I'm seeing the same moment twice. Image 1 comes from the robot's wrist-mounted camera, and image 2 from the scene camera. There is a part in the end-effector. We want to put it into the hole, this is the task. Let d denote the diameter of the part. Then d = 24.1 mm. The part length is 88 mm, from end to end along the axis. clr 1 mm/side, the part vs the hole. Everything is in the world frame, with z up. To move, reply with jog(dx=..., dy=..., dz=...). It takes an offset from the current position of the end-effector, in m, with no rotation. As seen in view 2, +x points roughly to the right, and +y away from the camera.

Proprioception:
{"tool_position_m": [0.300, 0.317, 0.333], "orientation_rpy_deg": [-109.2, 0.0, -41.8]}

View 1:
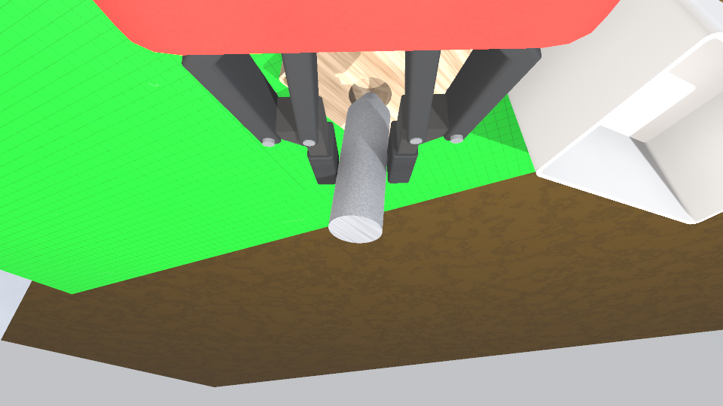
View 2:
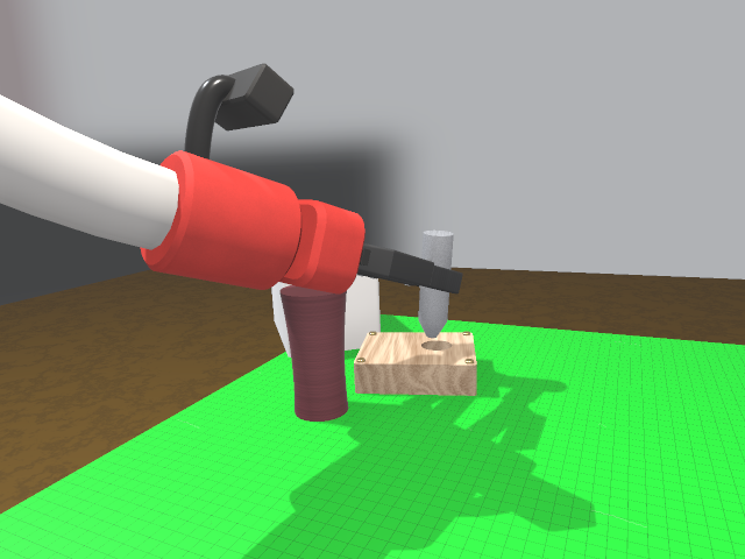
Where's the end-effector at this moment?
[0.300, 0.317, 0.333]
